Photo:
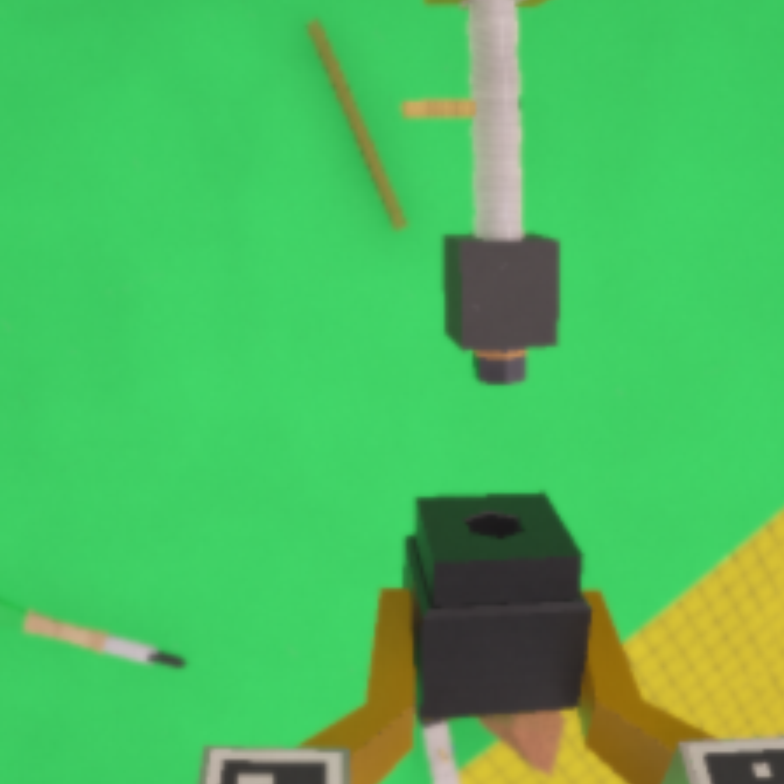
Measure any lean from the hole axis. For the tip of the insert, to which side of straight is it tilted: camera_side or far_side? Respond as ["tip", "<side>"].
["tip", "camera_side"]
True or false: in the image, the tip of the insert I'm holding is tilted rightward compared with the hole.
True
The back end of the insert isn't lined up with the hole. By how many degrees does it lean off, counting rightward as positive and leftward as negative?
-2°
